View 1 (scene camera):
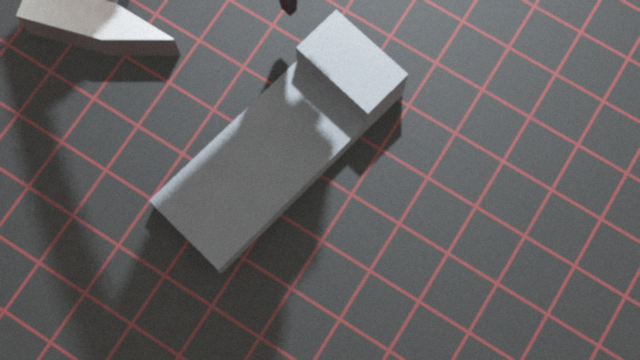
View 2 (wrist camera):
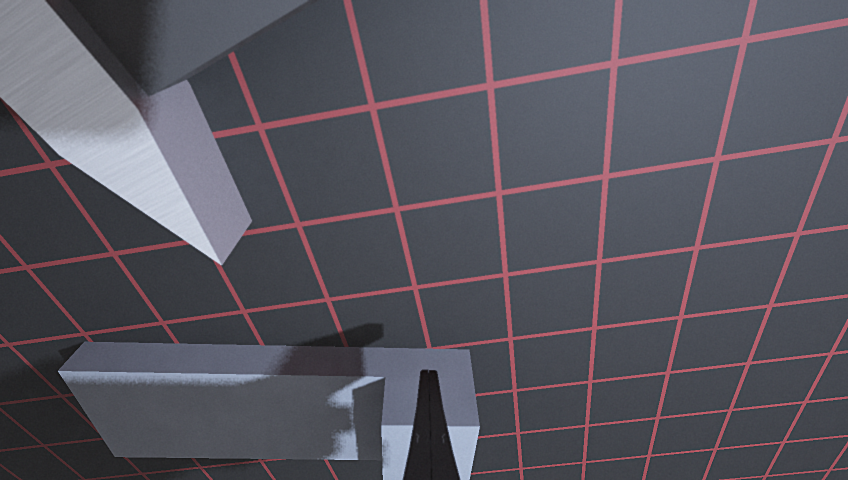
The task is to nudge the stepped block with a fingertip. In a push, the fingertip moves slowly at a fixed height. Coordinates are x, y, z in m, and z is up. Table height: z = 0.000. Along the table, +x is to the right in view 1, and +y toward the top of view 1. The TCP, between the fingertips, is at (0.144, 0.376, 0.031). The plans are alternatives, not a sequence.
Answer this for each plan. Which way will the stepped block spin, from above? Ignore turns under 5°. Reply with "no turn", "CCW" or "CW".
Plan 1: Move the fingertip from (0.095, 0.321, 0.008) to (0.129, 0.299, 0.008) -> CCW
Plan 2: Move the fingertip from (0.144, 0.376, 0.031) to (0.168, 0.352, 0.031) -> CW
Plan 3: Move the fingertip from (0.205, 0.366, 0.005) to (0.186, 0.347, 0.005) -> no turn
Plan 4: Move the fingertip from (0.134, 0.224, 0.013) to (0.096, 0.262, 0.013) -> CW
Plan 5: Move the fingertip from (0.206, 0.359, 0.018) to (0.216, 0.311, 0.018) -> CW
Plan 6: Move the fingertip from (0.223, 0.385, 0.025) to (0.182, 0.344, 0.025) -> no turn
